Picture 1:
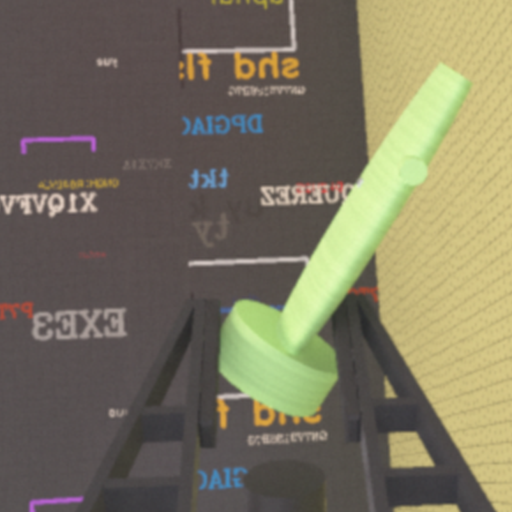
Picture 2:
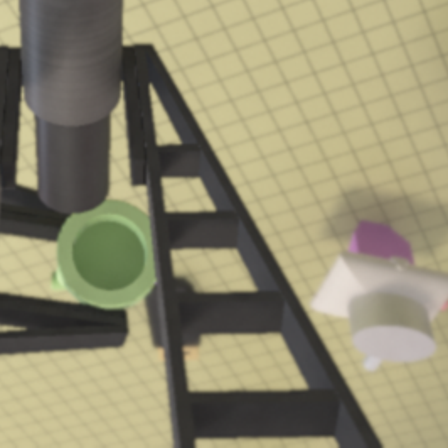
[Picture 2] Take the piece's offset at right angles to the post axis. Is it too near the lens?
Yes

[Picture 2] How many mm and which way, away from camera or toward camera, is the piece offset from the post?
2.8 mm toward the camera.

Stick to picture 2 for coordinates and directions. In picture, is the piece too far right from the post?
Yes

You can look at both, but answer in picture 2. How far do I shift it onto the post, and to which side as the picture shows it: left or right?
6.7 mm to the left

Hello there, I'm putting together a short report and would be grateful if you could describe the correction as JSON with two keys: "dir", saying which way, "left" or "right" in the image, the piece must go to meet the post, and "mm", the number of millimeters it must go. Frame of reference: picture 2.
{"dir": "left", "mm": 6.7}

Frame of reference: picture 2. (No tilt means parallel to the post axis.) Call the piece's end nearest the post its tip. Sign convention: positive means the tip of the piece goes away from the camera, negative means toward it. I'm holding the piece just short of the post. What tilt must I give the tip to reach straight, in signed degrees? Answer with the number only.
33

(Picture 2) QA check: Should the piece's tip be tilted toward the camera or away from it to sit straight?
The tip should be tilted 33° away from the camera.
